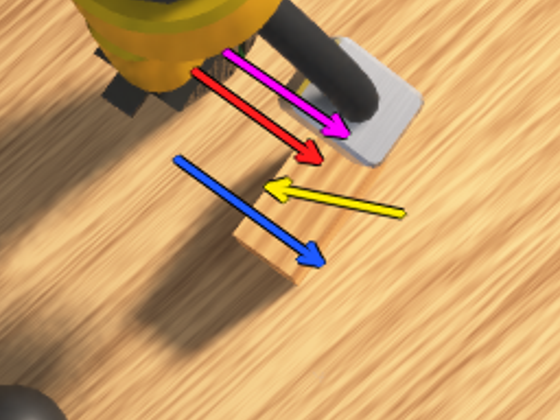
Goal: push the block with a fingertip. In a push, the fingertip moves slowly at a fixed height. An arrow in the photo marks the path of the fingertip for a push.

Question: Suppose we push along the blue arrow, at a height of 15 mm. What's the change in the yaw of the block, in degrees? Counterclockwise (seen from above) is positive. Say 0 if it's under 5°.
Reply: 56
